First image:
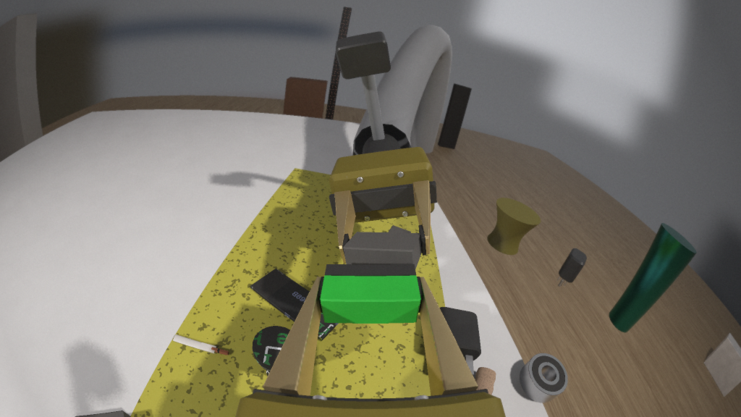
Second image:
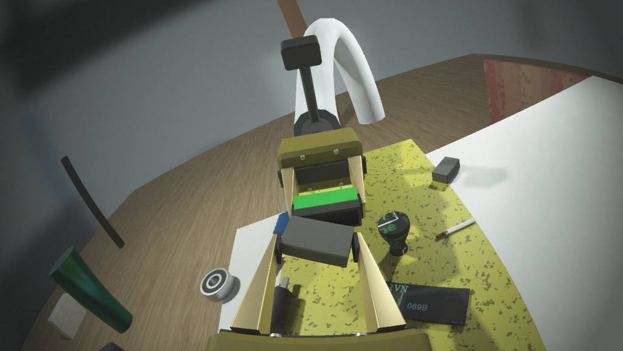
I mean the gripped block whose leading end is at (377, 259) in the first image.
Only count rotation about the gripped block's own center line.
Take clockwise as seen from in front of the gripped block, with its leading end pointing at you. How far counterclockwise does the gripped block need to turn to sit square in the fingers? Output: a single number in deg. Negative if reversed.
1.5
